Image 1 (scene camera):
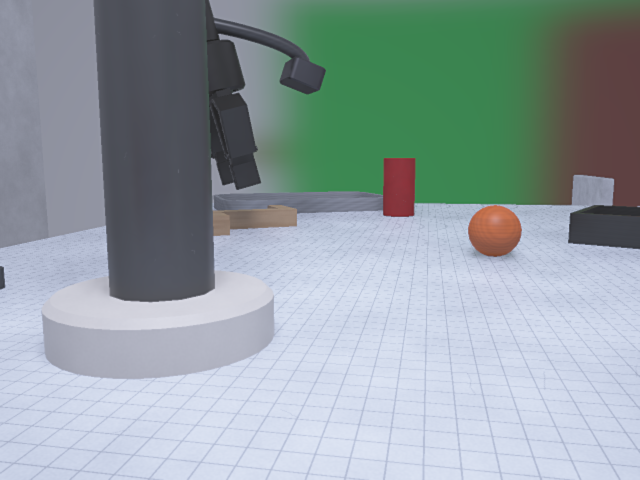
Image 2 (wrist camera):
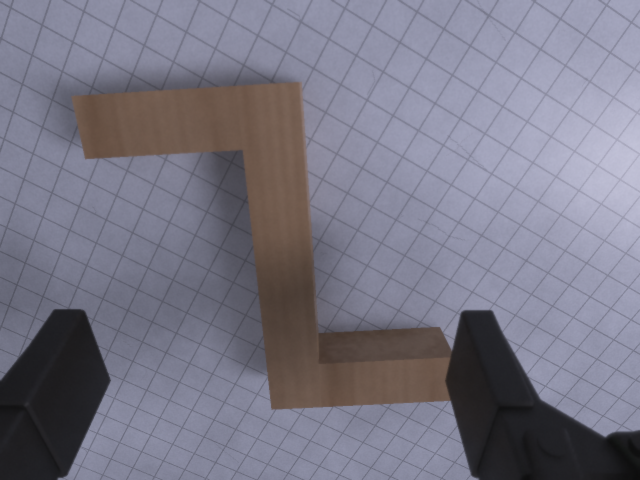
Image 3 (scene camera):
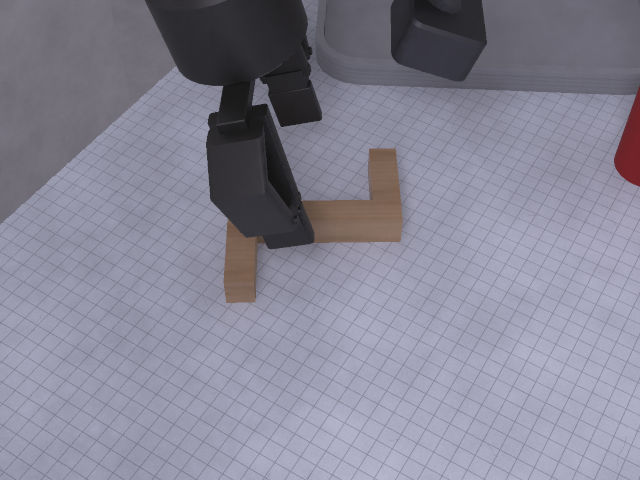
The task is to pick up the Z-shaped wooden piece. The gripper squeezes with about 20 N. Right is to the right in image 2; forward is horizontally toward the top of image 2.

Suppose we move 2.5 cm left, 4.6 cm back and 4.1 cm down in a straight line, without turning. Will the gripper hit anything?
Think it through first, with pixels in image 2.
Path of the gripper's tip: (276, 347) to (218, 400)
Height above the table: 4.6 cm to 0.5 cm
After 4.0 cm, a finger hits the Z-shaped wooden piece at (372, 404).
Answer: Yes
